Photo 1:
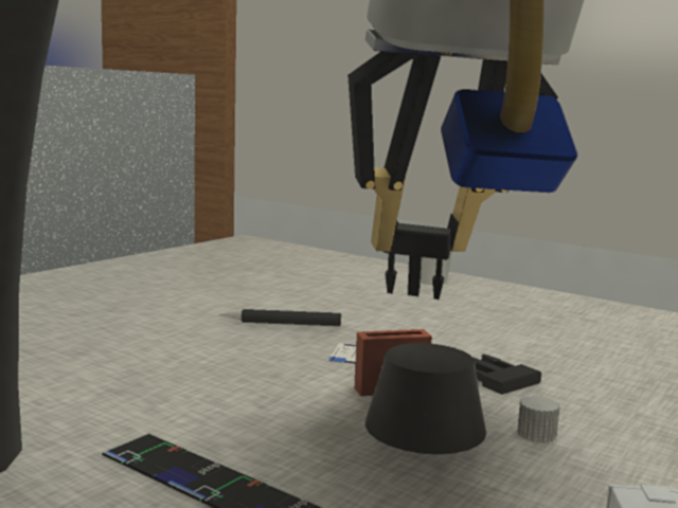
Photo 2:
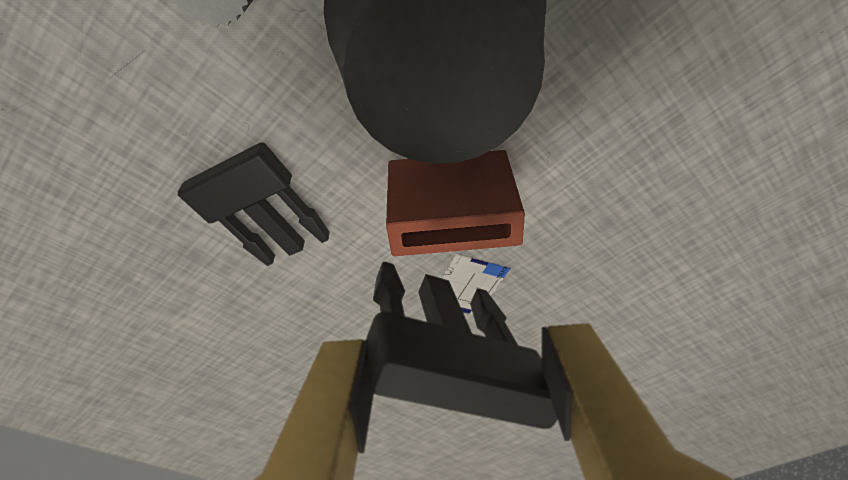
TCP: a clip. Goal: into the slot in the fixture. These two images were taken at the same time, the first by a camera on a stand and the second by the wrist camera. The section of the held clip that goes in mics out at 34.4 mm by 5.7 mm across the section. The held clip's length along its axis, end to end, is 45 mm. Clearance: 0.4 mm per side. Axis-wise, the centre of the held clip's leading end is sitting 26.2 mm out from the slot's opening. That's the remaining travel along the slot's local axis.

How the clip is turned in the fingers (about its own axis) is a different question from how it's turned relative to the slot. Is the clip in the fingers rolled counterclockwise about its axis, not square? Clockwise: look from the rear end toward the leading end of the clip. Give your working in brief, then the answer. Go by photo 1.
Across its leading end, its midline runs from (387, 290) to (439, 297)
Square in the fingers, that would run from (388, 297) to (438, 290)
So it's rolled about 26° clockwise
=> No
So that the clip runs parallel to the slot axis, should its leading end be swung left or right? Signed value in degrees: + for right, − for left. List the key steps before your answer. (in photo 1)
Leading end at (413, 293)
30 mm back along its center line: (415, 251)
If it were straight, that would be at (416, 243)
The difference has a component of 0.6 px left
At about 1.75 px/mm, that's 0.6 / 1.75 = 0.3 mm
Its rear end leans asin(0.3 / 30) = 1° that way, so its leading end points right
=> -1
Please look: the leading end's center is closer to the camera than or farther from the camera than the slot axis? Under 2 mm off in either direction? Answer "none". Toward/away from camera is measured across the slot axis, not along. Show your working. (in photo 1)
Photo 1: leading end at (413, 293), slot at (394, 333)
Photo 2: leading end at (433, 285), slot at (456, 235)
Let g be the gap along the axis, d the offset away from photo 1's camera, and s the offset to the right in photo 1
s ≈ 10.0 mm
In photo 1 it looks 24.0 mm out along the axis: 0.95 g + 0.3 d = 24.0
In photo 2 it looks 12.6 mm out along the axis: 0.68 g + 0.67 d - 0.3 s = 12.6
Solving: g = 26.4 mm, d = -3.5 mm
=> Closer
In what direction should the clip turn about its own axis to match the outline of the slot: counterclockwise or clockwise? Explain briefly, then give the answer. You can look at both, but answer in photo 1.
Across its leading end, its midline runs from (387, 290) to (439, 297)
Matched to the slot, that would run from (388, 298) to (438, 289)
So it's rolled about 28° clockwise
=> Counterclockwise
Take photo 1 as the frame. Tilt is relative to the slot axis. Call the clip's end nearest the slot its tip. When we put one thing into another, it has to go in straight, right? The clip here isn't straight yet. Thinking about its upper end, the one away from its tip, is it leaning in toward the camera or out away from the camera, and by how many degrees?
In toward the camera, 22 degrees.
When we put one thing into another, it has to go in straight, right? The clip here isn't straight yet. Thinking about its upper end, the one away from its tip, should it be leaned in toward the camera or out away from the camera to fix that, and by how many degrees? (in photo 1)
Out away from the camera, 22 degrees.
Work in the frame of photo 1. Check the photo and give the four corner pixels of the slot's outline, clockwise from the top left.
(364, 333), (419, 330), (423, 334), (368, 336)
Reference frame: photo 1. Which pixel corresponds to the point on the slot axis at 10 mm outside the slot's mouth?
(395, 317)
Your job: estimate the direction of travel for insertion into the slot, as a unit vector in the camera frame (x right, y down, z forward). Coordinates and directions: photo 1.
[-0.04, 0.98, 0.20]
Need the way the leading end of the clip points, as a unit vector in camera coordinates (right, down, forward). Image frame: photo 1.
[0.01, 0.83, 0.55]
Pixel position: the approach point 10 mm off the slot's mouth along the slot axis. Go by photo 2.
(458, 257)
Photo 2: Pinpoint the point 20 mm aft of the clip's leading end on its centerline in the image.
(447, 324)
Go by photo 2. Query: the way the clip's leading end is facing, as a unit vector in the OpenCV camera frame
[-0.15, -0.36, 0.92]
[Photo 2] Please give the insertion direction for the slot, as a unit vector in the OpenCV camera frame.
[-0.04, -0.68, 0.73]
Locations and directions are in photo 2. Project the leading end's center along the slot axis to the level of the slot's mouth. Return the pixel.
(429, 222)
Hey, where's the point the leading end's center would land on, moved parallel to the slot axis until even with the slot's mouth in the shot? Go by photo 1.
(410, 336)
